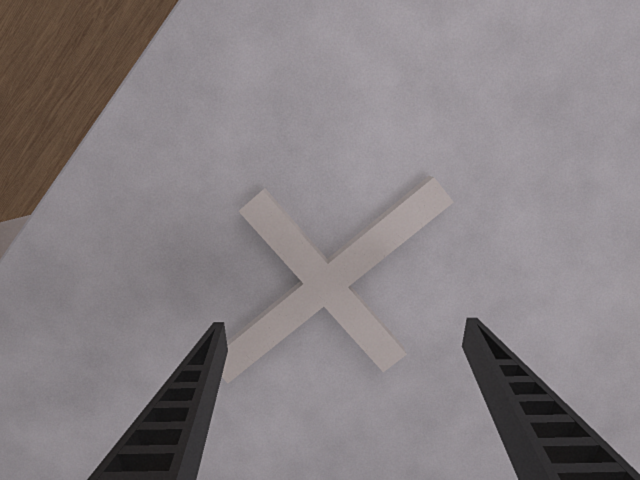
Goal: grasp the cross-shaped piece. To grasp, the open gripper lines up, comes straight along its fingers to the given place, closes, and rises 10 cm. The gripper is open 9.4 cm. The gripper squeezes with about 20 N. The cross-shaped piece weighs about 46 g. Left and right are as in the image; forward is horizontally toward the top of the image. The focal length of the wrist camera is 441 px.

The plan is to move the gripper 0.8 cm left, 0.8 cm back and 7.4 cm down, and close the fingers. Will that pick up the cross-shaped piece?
Yes

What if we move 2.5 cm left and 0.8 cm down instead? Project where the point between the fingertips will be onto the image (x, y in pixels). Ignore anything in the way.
(283, 326)

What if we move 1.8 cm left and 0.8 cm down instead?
(300, 326)

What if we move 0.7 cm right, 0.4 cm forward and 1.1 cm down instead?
(359, 314)

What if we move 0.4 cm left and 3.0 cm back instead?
(335, 403)

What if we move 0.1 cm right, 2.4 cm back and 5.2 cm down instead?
(340, 334)

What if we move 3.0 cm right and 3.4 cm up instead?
(444, 379)

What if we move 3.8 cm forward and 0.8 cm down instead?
(345, 237)

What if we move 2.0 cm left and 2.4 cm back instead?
(294, 389)
